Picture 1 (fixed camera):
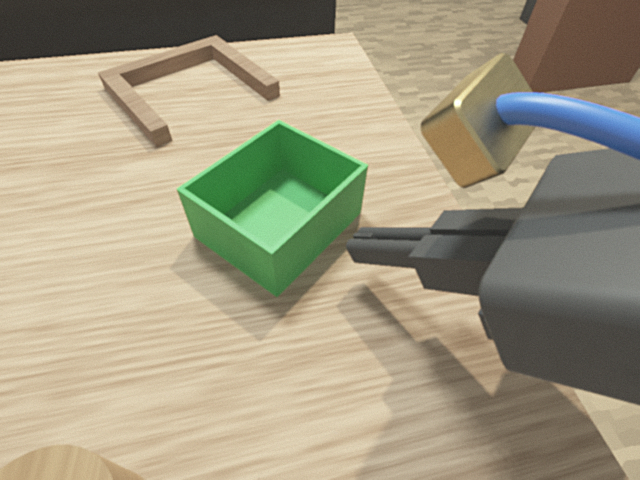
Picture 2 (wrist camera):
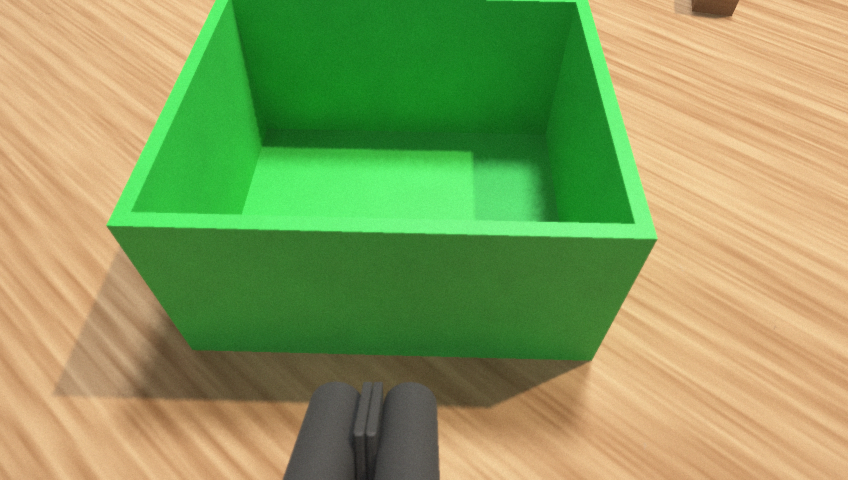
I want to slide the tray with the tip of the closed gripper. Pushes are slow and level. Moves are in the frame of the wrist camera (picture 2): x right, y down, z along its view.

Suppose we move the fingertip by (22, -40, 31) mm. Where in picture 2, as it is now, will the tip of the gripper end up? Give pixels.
(465, 237)

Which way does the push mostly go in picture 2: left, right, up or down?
up

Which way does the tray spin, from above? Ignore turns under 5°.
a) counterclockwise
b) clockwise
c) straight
a

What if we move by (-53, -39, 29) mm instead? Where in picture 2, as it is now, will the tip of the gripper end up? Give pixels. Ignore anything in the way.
(181, 240)

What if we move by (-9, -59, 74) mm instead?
(366, 181)

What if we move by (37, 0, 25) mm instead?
(527, 392)
